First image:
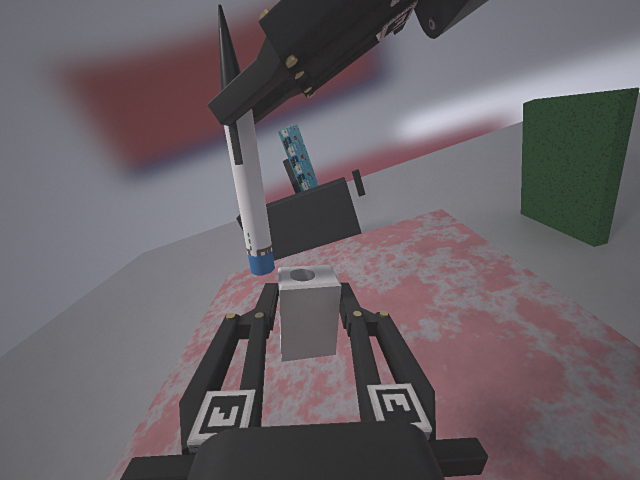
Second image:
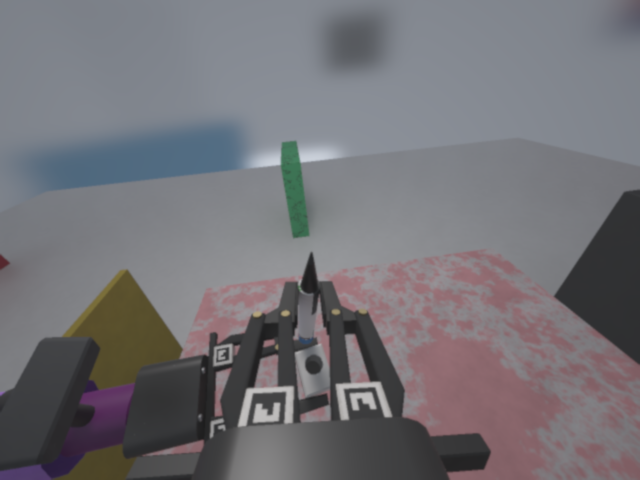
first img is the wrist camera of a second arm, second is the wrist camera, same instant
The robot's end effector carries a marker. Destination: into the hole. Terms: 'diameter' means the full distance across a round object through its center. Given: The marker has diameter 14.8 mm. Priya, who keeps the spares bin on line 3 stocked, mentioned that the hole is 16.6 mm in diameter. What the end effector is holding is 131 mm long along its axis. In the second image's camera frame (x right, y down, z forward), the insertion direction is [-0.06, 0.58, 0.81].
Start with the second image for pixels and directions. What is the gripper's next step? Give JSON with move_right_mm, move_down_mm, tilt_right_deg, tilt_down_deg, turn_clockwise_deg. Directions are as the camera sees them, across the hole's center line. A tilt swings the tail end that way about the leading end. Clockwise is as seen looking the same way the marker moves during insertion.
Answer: {"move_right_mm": 8.2, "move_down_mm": 23.4, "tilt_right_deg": -1, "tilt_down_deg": 6, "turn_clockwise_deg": 0}
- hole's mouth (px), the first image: (302, 274)
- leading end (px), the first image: (263, 270)
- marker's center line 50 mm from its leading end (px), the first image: (250, 190)
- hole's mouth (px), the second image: (313, 364)
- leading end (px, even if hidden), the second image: (305, 336)
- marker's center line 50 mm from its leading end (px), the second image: (307, 314)
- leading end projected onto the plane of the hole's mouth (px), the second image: (305, 337)
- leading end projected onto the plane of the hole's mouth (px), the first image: (263, 276)

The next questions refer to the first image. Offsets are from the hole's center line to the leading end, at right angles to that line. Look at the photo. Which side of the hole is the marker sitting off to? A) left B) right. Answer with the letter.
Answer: A

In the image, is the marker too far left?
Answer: Yes
